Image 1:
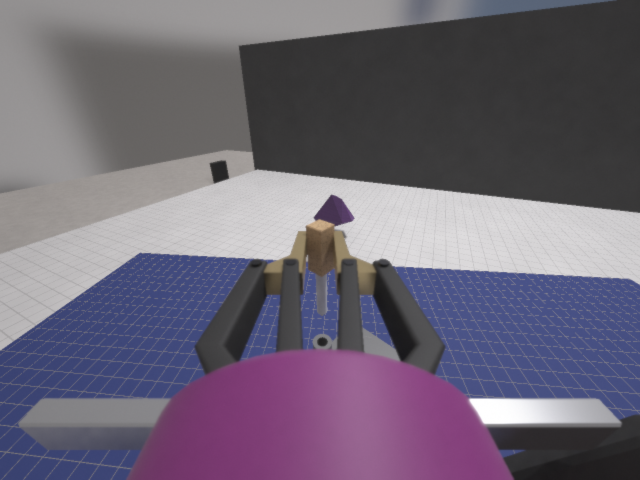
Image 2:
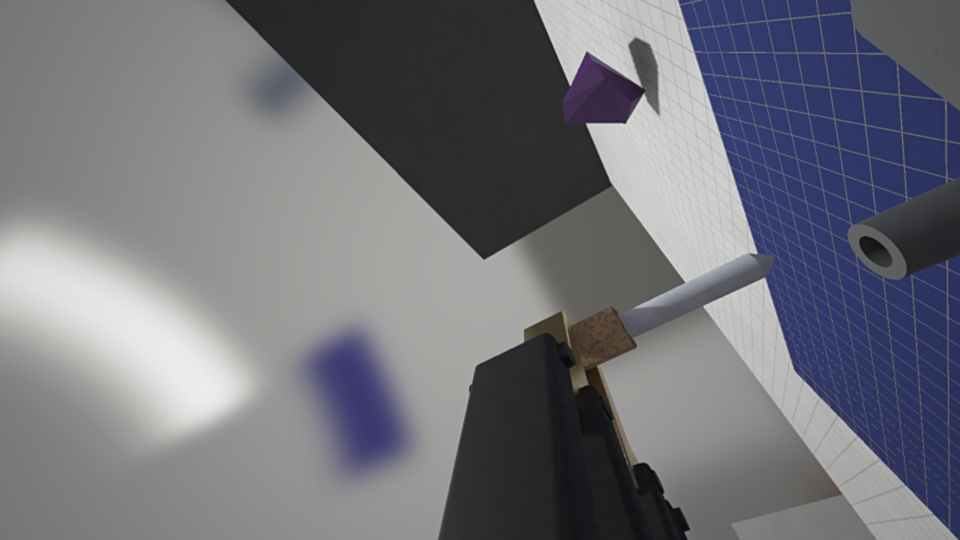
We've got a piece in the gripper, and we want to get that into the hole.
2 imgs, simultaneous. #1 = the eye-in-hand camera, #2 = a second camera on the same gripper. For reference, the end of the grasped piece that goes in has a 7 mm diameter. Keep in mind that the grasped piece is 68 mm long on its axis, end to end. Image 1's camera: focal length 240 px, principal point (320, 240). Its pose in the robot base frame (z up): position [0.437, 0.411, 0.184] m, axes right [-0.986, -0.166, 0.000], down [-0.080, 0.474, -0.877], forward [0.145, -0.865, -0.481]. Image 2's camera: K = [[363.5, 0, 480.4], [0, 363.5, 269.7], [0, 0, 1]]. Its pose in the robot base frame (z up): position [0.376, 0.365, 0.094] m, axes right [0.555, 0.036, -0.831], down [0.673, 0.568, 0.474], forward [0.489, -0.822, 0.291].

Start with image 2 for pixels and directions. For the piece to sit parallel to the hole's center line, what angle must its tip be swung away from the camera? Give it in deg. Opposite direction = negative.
+1

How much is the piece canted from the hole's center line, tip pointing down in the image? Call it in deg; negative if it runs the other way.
-1

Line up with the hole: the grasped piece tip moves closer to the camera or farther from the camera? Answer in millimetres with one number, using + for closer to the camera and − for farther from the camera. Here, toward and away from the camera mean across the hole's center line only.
+8.9

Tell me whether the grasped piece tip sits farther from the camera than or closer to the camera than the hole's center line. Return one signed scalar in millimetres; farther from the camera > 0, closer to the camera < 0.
+8.9

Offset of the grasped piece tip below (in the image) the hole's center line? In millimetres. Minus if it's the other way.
-7.6

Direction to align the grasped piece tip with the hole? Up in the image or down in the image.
Down

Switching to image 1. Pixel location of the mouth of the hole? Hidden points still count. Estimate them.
(322, 341)

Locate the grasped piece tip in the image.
(322, 315)

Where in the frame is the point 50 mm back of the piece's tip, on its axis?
(320, 253)

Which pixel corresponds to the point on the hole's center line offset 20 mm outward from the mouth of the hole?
(322, 320)

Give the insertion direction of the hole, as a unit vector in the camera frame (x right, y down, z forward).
[0.00, 0.88, 0.48]

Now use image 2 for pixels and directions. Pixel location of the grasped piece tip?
(773, 257)

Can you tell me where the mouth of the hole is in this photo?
(875, 251)

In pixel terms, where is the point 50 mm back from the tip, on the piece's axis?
(585, 345)

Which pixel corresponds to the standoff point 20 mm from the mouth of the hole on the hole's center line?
(770, 296)

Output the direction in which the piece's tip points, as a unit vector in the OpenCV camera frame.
[0.82, -0.49, -0.30]

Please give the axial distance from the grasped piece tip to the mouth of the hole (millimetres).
12.2 mm

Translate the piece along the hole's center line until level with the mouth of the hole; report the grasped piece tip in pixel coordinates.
(829, 231)

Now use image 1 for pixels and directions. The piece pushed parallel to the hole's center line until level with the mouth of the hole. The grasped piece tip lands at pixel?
(322, 327)
